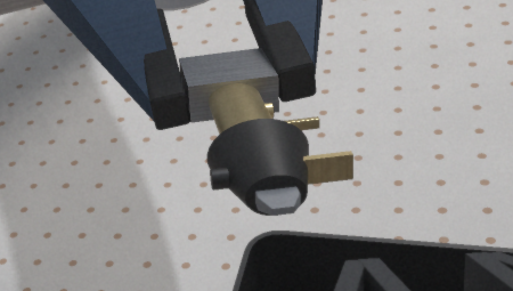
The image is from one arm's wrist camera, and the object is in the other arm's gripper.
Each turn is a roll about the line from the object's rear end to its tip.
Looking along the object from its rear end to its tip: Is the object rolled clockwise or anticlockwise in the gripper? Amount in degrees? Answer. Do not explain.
anticlockwise, 6 degrees
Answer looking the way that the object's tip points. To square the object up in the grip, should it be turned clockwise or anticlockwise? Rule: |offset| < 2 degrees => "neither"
clockwise
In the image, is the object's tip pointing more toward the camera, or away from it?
toward
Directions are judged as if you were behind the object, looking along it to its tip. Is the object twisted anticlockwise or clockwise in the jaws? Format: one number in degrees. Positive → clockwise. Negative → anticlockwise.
-6
